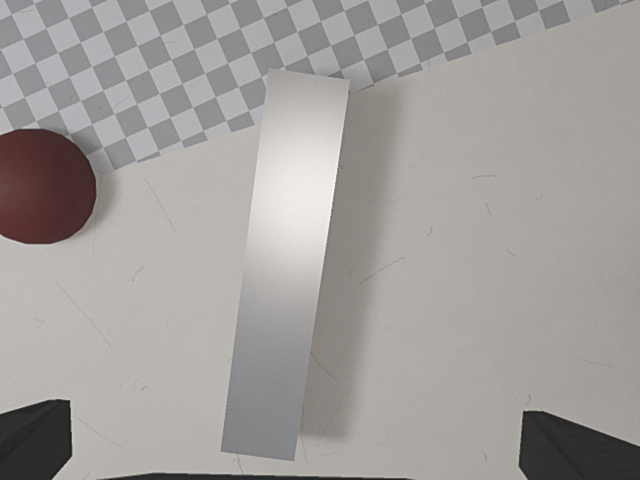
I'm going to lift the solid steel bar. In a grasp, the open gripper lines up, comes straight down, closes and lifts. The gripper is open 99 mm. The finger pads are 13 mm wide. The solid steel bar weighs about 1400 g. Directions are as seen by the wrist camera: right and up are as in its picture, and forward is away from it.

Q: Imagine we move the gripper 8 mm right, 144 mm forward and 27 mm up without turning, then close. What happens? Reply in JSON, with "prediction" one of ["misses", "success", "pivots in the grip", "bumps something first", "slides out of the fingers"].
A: {"prediction": "success"}
